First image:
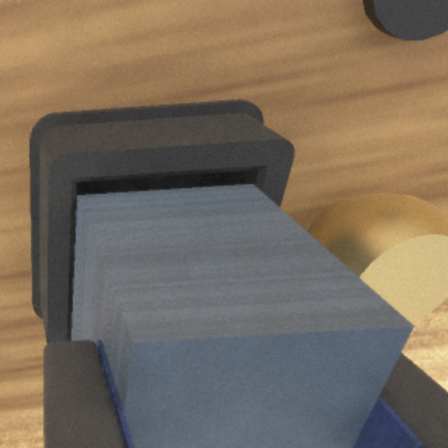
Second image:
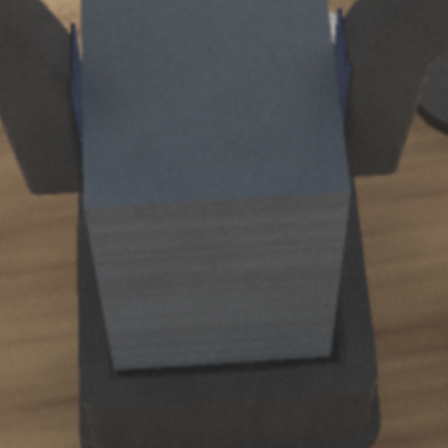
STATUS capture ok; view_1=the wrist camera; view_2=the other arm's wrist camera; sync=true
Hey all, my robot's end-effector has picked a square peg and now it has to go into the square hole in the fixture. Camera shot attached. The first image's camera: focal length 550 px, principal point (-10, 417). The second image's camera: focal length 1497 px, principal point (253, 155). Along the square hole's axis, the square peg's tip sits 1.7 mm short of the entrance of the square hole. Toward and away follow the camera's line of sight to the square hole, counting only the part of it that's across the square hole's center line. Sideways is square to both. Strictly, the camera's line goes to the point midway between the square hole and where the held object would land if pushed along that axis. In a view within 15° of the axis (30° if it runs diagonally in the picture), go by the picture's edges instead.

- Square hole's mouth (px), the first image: (156, 263)
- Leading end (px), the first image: (153, 270)
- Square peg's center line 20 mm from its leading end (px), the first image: (180, 322)
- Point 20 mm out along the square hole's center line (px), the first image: (184, 313)
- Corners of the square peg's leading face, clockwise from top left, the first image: (77, 195), (253, 184), (216, 333), (71, 342)
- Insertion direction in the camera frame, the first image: [-0.01, -0.65, 0.76]
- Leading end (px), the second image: (216, 266)
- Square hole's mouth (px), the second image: (222, 266)
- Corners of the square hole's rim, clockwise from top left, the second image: (111, 178), (319, 166), (340, 359), (116, 373)
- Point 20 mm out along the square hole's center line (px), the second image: (220, 202)
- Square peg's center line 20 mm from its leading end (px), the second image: (214, 202)
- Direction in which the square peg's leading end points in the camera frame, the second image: [-0.01, 0.51, 0.86]
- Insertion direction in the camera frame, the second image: [-0.01, 0.51, 0.86]
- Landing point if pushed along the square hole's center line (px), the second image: (216, 271)
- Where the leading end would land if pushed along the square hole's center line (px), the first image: (151, 267)
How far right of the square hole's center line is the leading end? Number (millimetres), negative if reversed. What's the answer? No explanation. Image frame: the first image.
-1
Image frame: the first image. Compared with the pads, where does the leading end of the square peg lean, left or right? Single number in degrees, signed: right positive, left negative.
0
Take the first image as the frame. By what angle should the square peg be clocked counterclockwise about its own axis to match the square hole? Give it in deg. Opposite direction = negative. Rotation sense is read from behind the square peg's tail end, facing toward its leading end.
0
